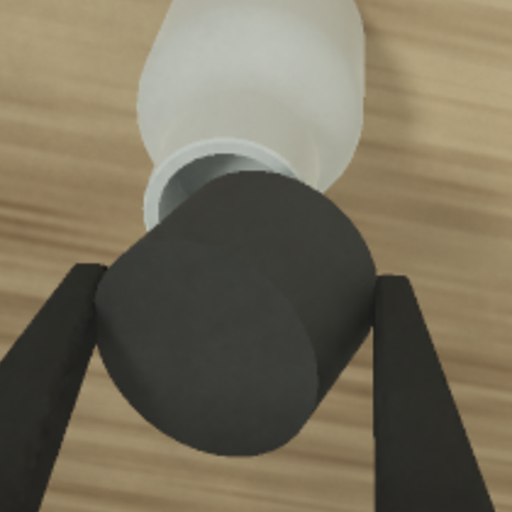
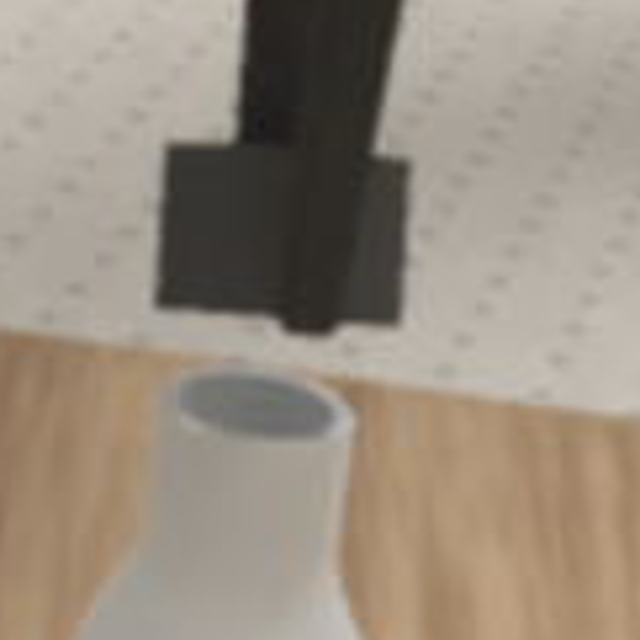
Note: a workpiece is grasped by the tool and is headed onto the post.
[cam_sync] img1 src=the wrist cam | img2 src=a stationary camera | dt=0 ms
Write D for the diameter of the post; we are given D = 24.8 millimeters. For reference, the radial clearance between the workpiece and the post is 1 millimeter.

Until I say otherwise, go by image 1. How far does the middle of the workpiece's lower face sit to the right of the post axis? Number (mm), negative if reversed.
8
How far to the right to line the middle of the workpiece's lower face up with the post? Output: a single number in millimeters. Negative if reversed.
-8
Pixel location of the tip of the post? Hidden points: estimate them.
(228, 216)
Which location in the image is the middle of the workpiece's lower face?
(274, 272)
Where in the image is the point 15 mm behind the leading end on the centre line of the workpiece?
(223, 328)
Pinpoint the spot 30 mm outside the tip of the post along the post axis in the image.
(203, 332)
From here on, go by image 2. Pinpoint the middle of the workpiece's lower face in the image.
(277, 319)
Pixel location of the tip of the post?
(256, 403)
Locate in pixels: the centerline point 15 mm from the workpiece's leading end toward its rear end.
(284, 196)
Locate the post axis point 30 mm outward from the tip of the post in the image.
(286, 178)
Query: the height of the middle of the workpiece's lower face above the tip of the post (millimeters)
14
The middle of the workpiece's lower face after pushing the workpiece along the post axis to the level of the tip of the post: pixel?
(262, 428)
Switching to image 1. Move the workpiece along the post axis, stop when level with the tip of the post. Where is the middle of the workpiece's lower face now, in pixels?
(281, 220)
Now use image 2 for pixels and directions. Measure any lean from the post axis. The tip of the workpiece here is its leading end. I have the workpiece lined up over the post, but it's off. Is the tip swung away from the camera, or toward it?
Toward the camera.
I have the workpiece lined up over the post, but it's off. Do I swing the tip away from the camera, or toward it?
Away from the camera.
